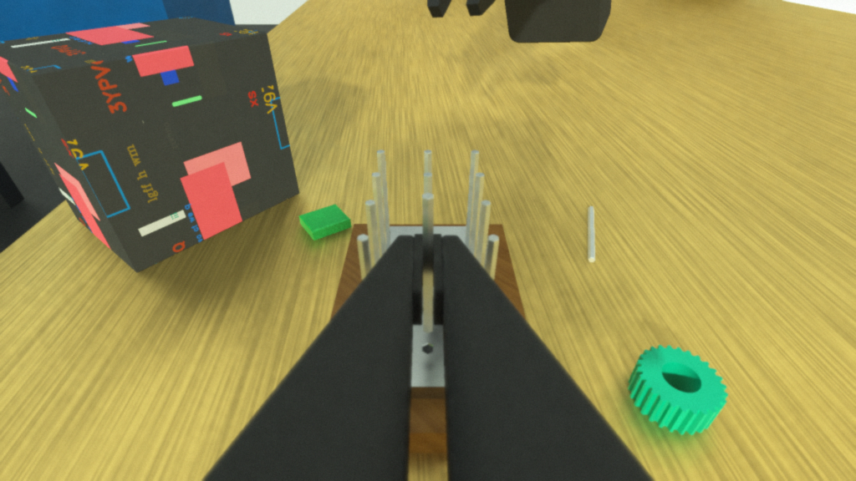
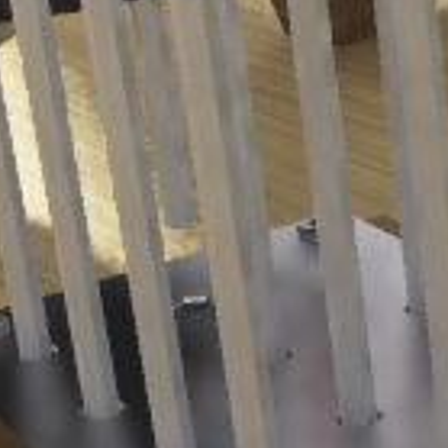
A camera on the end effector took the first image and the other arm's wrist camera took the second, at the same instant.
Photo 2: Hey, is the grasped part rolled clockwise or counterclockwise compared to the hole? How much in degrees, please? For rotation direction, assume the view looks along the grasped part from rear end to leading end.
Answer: Can't tell exactly from this view: somewhere between 17° clockwise and 12° counterclockwise. I'd look again from closer, or from another side.
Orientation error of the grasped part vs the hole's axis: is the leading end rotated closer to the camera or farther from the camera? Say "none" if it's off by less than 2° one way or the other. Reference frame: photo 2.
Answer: none
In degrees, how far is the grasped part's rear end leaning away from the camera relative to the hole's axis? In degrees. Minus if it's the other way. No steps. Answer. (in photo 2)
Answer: 0
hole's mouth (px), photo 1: [427, 348]
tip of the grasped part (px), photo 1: [428, 329]
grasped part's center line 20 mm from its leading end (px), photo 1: [428, 279]
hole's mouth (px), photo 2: [193, 305]
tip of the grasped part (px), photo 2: [180, 224]
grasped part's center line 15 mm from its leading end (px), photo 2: [157, 74]
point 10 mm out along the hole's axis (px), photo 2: [178, 209]
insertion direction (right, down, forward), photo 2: [0.11, 0.92, 0.37]
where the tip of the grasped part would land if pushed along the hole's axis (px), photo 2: [193, 305]
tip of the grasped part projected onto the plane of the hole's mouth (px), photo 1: [427, 348]
